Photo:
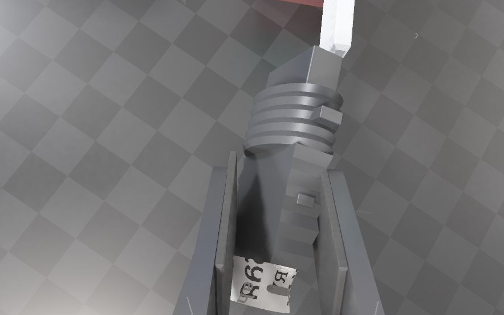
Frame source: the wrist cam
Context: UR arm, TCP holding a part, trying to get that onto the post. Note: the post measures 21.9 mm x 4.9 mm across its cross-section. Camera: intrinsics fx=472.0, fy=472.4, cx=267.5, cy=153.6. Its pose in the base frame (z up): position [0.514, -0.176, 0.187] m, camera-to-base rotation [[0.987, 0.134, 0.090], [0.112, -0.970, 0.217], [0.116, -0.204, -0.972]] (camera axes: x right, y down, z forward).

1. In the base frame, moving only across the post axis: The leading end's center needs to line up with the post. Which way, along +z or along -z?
-z
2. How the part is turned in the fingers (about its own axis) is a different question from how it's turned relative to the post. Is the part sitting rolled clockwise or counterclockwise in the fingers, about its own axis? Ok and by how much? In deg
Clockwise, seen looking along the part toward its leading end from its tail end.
Clockwise, 25°
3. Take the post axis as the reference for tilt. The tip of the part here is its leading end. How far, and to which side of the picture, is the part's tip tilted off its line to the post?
6° to the right
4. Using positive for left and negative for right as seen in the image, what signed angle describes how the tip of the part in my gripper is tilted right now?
-6°
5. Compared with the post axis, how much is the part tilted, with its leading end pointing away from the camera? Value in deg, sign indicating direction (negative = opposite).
1
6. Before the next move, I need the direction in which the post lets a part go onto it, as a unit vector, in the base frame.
[0.00, 1.00, 0.00]
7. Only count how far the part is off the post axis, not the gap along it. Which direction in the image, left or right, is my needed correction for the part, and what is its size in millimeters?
Right, 8.1 mm
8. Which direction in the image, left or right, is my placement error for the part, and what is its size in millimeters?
Left, 8.1 mm
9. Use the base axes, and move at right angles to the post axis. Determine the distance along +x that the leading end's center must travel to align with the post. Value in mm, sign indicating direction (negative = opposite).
9.6
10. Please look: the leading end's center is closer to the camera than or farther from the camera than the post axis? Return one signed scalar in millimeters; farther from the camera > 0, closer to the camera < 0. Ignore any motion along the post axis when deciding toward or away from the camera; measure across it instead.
-8.8
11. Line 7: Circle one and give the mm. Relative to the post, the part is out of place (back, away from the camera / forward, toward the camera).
Forward, toward the camera, 8.8 mm
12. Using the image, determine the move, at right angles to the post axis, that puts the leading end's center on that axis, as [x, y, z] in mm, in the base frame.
[9.6, 0.0, -7.2]
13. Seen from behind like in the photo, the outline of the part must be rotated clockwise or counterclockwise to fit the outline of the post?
counterclockwise
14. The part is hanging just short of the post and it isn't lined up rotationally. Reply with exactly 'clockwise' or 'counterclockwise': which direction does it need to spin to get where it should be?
counterclockwise
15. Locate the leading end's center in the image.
(303, 65)
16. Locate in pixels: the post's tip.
(332, 64)
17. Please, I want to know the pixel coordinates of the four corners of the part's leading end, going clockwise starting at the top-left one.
(268, 72), (314, 44), (344, 57), (294, 83)
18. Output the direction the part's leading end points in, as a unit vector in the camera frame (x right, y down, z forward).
[0.21, -0.95, 0.23]
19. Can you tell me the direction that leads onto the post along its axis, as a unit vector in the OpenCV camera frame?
[0.11, -0.97, 0.22]
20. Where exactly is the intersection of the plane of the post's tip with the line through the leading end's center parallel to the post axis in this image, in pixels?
(305, 48)
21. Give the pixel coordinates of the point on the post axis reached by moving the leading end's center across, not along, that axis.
(331, 80)
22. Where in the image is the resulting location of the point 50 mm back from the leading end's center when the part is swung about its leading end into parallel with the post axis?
(284, 249)
